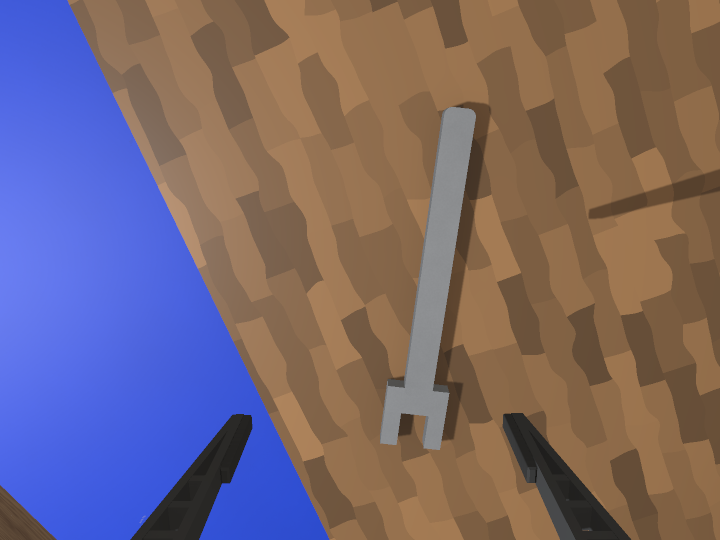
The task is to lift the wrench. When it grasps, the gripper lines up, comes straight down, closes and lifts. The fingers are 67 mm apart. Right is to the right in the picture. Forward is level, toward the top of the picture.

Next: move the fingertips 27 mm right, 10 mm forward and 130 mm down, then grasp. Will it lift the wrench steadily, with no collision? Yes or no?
Yes
